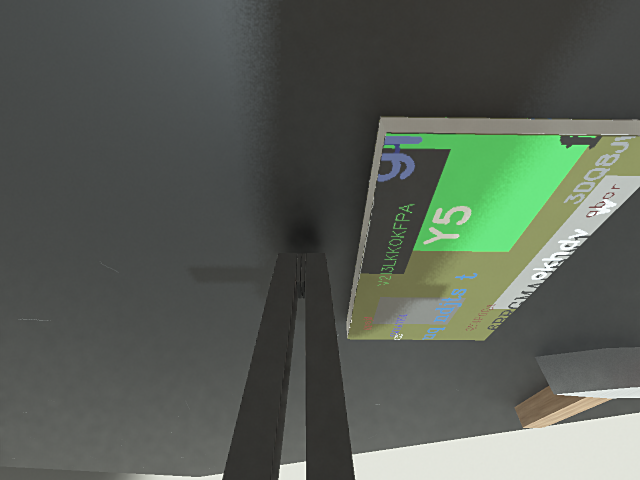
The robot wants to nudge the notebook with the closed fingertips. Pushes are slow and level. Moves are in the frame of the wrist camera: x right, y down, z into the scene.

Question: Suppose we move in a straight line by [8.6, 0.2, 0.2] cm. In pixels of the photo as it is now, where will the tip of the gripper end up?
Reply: [471, 266]

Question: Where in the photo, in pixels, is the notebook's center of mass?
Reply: [450, 266]

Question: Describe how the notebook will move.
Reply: It slides along with almost no turn.
